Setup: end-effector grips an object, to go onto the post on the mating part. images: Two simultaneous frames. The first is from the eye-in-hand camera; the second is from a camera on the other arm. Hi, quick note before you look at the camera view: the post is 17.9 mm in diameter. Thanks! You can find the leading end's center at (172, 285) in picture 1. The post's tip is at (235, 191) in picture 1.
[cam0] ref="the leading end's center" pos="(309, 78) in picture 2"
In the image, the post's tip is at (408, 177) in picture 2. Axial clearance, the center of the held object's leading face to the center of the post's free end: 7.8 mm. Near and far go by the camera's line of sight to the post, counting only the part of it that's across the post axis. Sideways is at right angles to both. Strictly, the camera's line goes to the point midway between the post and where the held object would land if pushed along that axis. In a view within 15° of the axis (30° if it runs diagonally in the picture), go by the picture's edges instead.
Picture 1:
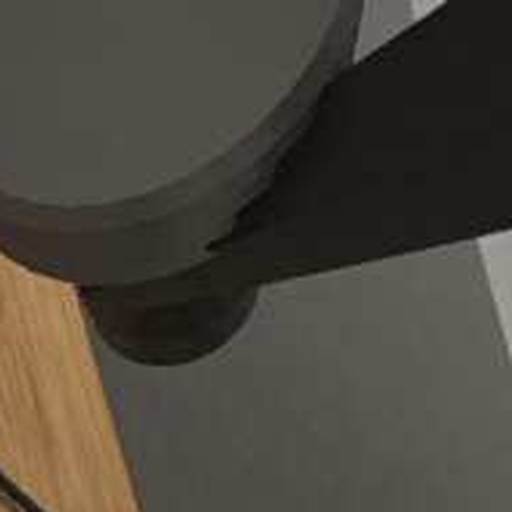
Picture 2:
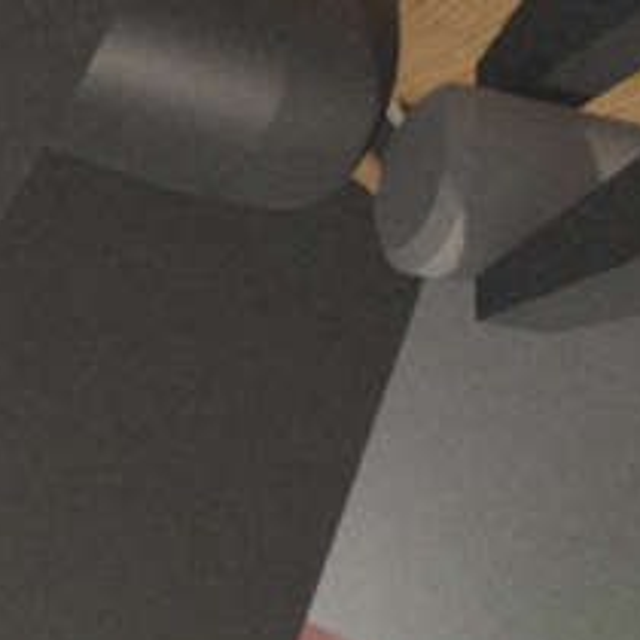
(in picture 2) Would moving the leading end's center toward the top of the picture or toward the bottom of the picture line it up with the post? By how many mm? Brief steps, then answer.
Leading end at (309, 78), post at (408, 177)
Gap along the axis ≈ 7.8 mm
Pushed straight on, it lands at (372, 91)
Its miss has a component of 76.6 px toward the top of the picture
Scale that way ≈ 10.85 px/mm
Offset = 76.6 / 10.85 = 7.1 mm
=> 7.1 mm down
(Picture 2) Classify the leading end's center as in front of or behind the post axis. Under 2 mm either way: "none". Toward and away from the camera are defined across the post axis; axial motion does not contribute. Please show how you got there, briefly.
Leading end at (309, 78), post at (408, 177)
Gap along the axis ≈ 7.8 mm
Pushed straight on, it lands at (372, 91)
Its miss has a component of 56.3 px away from the viewer
Scale that way ≈ 4.15 px/mm
Offset = 56.3 / 4.15 = 13.6 mm
=> Behind
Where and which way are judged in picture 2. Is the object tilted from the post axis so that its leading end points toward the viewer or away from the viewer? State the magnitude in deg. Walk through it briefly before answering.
If it were straight, the object would be seen about 68° from end-on
It's seen about 47° from end-on
Its tail end leans 68 - 47 = 21° toward the viewer, so its leading end points away from the viewer
=> 21° away
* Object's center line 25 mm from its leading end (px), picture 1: (159, 220)
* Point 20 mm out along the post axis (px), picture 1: (228, 183)
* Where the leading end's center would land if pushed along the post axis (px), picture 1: (177, 284)
